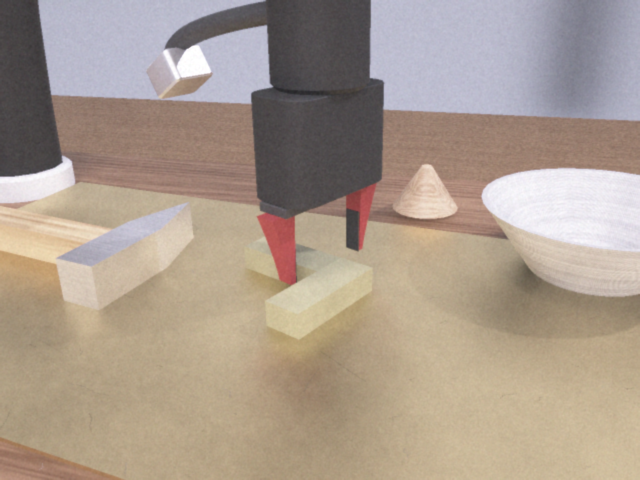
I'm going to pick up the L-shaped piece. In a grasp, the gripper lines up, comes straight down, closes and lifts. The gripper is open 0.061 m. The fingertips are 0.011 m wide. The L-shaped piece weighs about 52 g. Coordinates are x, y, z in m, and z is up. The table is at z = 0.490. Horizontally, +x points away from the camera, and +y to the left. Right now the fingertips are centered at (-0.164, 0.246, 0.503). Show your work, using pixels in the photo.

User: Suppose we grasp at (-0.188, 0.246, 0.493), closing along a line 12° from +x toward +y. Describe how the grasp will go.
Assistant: Open fingertips: (314, 273) and (335, 318)
Their height above the table: 0.003 m
Way in: a finger hits the L-shaped piece at (306, 257).
Answer: A finger hits the L-shaped piece on the way in.
